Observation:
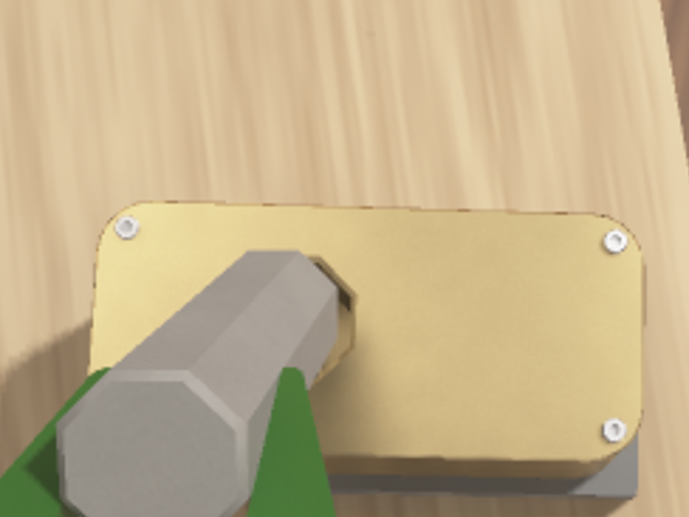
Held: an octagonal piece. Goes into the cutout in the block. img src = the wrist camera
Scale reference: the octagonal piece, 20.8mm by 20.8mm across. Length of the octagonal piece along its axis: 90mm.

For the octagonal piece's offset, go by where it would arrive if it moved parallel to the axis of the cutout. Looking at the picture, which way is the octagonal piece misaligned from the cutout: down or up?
Down
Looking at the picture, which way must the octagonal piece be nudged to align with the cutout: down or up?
Up
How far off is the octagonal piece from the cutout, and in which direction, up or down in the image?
1 mm down
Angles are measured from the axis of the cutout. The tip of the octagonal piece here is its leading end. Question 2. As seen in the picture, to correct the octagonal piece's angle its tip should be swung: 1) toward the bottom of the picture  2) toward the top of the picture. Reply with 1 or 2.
1
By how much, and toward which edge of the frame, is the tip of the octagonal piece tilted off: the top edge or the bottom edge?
22° toward the top edge
